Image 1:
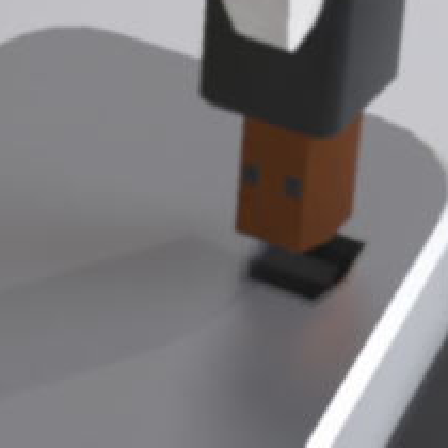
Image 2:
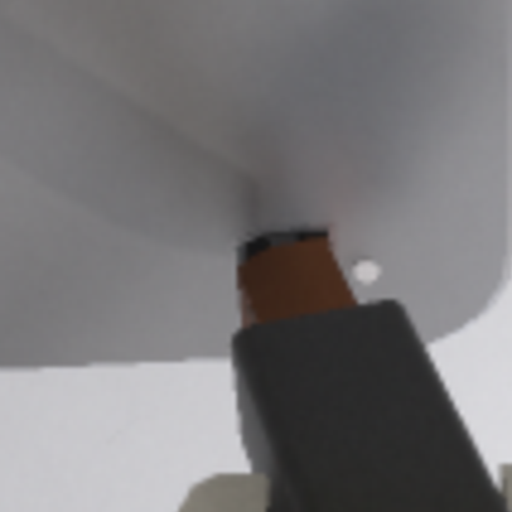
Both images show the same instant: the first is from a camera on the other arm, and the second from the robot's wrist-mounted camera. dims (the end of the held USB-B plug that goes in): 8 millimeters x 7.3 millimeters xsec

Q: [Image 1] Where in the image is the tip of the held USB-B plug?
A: (286, 223)
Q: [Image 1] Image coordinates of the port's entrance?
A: (300, 257)
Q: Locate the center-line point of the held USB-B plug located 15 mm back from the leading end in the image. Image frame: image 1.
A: (301, 55)
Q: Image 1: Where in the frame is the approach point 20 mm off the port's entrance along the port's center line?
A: (300, 69)
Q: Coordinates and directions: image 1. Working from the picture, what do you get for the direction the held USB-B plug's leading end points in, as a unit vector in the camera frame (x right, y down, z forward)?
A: [-0.04, 0.91, 0.41]
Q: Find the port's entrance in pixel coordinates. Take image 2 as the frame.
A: (285, 273)
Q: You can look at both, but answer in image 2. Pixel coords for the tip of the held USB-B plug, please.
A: (283, 286)
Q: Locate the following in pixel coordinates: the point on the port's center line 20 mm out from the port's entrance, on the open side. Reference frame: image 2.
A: (281, 434)
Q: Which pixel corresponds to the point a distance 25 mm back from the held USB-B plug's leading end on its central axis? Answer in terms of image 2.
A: (367, 480)
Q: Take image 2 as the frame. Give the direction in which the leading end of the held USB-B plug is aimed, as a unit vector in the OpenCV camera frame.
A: [-0.29, -0.63, 0.72]
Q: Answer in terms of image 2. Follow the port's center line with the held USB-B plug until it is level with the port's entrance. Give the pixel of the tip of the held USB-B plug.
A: (283, 261)
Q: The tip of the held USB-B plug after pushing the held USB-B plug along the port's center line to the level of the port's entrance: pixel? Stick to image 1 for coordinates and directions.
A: (286, 253)
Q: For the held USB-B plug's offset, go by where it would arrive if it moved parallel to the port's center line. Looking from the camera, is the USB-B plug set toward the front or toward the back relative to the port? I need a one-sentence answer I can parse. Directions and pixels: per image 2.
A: It is set toward the front.
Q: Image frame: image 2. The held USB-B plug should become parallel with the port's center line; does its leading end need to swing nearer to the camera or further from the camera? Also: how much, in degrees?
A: Nearer, 3°
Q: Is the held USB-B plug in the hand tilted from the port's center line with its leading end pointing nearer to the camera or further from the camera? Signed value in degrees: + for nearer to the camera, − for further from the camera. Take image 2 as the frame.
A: -3
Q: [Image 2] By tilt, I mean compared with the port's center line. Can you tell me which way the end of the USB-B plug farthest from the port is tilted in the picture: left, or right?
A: Right
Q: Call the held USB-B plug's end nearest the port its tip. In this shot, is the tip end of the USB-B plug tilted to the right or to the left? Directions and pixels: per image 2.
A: It's tilted to the left.
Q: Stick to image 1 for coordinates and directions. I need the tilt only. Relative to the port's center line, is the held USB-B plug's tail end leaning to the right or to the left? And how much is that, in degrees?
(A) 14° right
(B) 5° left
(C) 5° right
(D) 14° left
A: C
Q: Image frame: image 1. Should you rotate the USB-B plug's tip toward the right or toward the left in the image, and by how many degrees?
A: Toward the right, 5°
